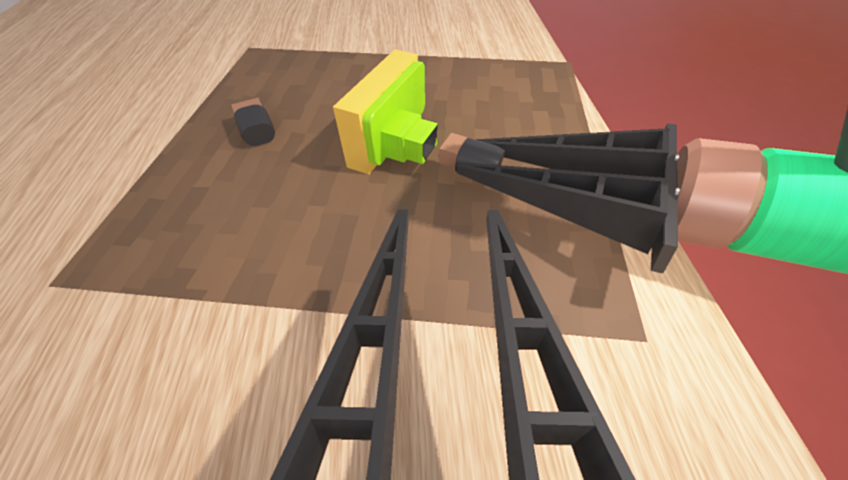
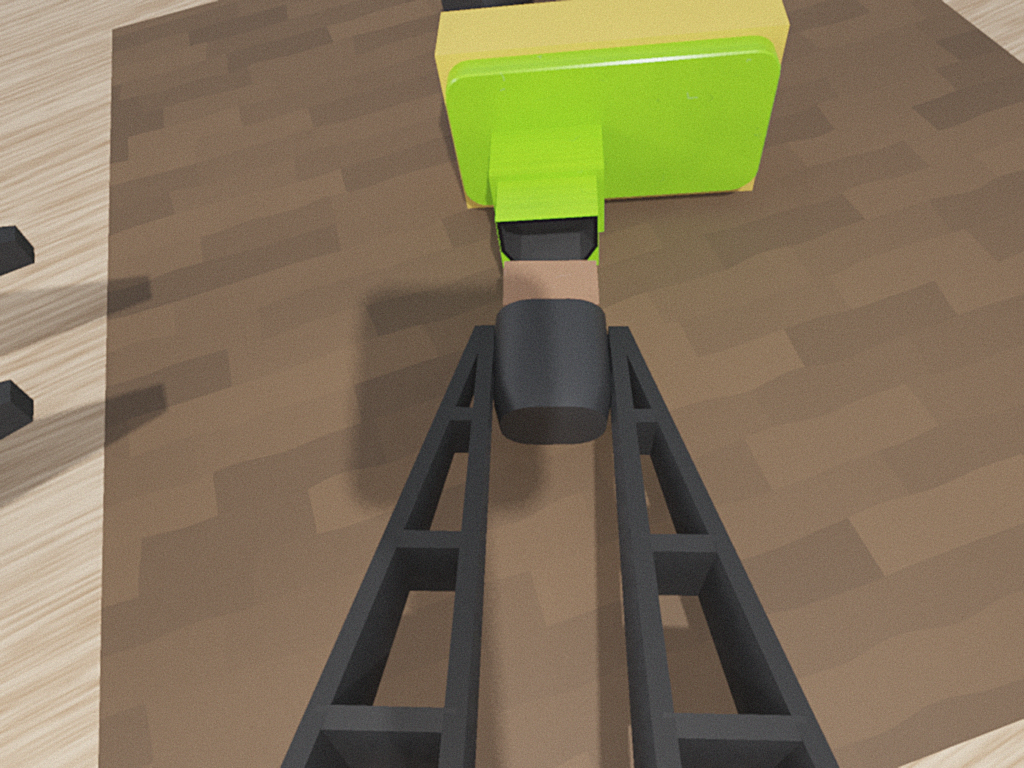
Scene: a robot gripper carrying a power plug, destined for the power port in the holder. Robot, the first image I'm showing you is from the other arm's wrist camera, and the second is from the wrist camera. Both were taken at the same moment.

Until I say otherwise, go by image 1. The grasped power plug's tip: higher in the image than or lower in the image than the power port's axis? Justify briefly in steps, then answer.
Tip at (444, 149), power port at (430, 143)
Gap along the axis ≈ 11.0 mm
Pushed straight in, it lands at (430, 145)
Its miss has a component of 1.2 px down in the image
Scale that way ≈ 1.44 px/mm
Offset = 1.2 / 1.44 = 0.8 mm
Answer: lower
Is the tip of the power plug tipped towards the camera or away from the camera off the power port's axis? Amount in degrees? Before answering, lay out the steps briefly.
If it were straight, the power plug would be seen about 73° from end-on
It's seen about 75° from end-on
Its tail end leans 75 - 73 = 2° away from the camera, so its tip points towards the camera
Answer: towards, 2 deg
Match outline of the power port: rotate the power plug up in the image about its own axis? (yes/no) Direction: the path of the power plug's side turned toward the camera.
no
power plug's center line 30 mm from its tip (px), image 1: (484, 161)
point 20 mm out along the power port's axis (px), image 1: (456, 151)
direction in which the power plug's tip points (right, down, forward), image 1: [-0.91, -0.34, 0.22]
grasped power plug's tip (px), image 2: (549, 279)
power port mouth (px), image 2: (548, 243)
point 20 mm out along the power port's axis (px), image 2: (548, 305)
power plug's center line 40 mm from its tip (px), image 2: (553, 424)
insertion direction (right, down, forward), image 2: [0.03, -0.84, 0.54]
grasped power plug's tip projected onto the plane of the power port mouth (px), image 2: (549, 246)
